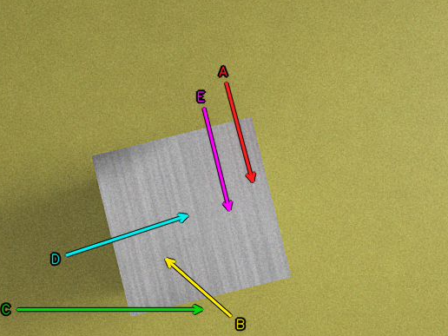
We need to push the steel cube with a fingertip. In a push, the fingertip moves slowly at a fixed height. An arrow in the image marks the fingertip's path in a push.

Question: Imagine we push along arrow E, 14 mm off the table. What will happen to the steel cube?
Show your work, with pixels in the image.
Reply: The push goes from [204, 108] to [229, 209].
In the image, it goes mostly down.
The center of mass is at [192, 216].
The push's line passes right of the center of mass.
Pushing down, right of the center of mass, turns it clockwise.
Answer: It slides, and turns clockwise by about 35° (seen from above).
